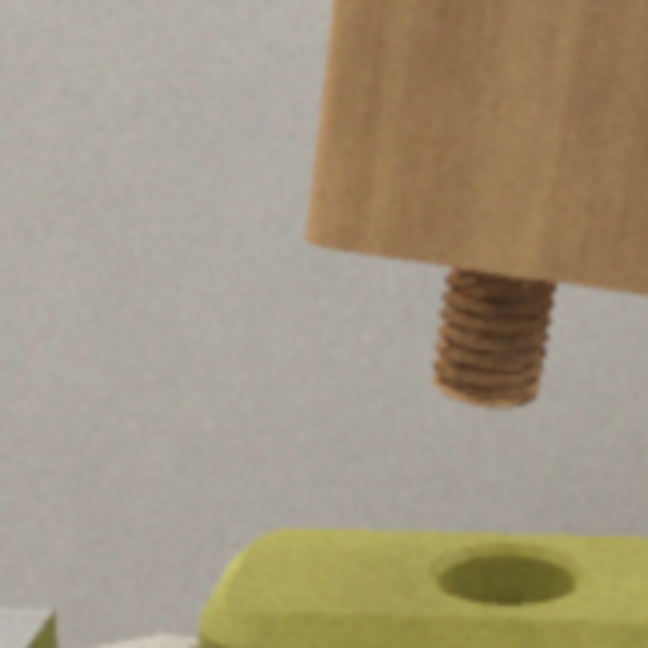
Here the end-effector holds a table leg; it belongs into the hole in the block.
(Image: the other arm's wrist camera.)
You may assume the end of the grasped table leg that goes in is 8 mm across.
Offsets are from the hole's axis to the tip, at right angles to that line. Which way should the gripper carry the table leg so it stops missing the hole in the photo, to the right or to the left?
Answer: It should carry it to the right.

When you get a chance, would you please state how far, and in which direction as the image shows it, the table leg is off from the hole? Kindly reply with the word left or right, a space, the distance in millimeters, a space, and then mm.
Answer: left 2 mm

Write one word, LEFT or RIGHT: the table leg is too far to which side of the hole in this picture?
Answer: LEFT

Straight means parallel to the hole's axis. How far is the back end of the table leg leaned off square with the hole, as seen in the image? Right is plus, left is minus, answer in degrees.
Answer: 7°

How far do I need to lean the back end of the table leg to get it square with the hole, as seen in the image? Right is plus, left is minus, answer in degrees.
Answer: -7°

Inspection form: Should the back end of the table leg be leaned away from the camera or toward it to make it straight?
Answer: The back end should be leaned 6° away from the camera.

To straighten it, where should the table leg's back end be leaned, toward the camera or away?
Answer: It should be leaned away from the camera.

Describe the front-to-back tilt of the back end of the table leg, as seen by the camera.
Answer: Leaning toward the camera

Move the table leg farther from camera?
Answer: No

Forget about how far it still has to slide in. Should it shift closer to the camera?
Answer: Yes

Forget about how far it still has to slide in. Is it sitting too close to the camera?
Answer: No
